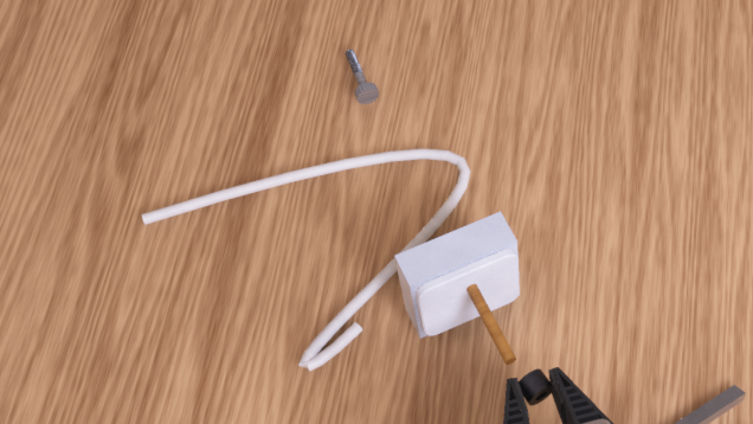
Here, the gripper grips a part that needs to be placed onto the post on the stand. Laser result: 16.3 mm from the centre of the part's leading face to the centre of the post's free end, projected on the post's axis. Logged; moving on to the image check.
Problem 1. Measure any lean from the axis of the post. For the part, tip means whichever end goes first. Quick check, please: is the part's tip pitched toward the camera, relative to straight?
Yes

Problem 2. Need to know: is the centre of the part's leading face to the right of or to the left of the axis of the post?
right

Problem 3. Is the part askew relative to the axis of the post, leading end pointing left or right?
left

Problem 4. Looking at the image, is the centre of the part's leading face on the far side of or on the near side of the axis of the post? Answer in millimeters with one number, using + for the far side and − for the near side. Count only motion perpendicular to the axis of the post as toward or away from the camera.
-7.5

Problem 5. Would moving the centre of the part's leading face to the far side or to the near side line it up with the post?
far side
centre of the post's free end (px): [510, 361]
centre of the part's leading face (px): [528, 378]
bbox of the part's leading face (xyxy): [516, 368, 541, 387]
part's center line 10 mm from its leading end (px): [540, 393]
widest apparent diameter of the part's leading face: 30 px
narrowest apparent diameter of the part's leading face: 9 px
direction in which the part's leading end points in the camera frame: [-0.56, -0.73, 0.38]
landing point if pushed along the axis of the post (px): [514, 352]
